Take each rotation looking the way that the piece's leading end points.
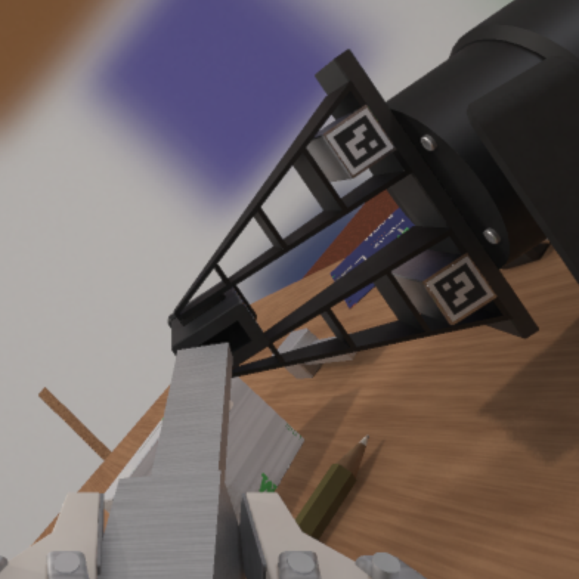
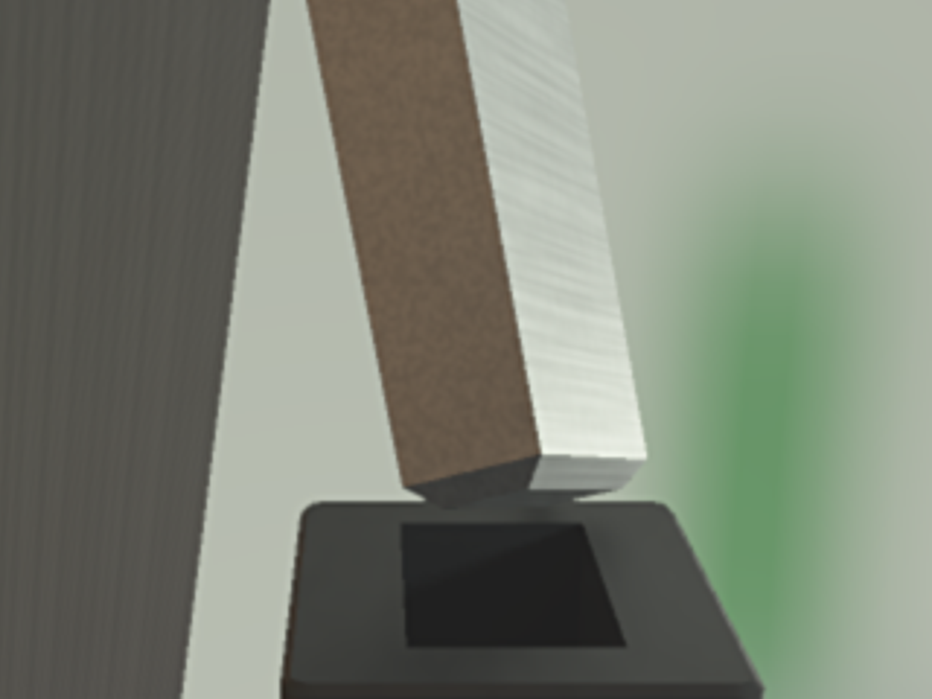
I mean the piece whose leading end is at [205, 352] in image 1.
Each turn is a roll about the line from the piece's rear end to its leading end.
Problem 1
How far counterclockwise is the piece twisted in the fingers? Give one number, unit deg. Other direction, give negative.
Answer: +18
